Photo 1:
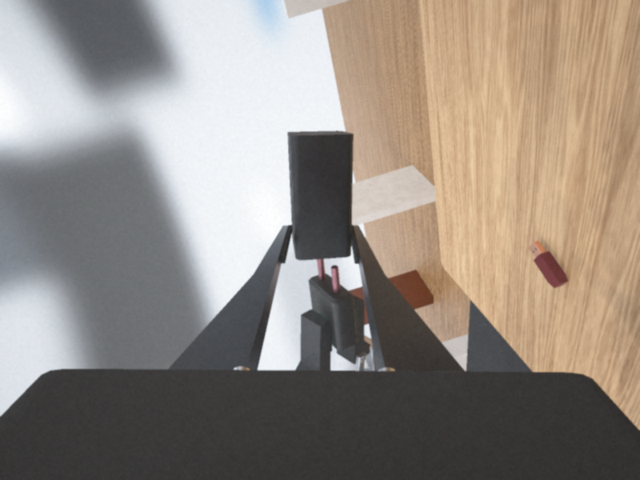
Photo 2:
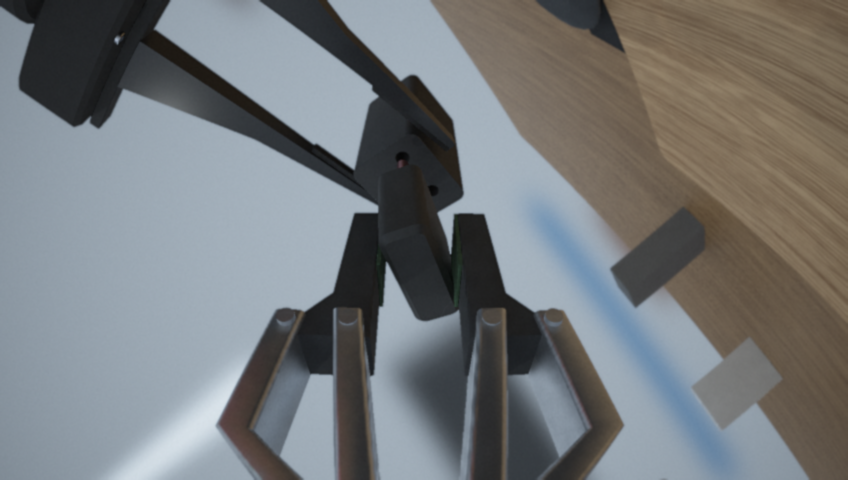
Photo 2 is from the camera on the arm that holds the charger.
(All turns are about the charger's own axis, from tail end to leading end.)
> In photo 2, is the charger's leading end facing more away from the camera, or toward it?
away

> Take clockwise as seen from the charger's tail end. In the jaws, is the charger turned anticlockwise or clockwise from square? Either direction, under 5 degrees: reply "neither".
anticlockwise
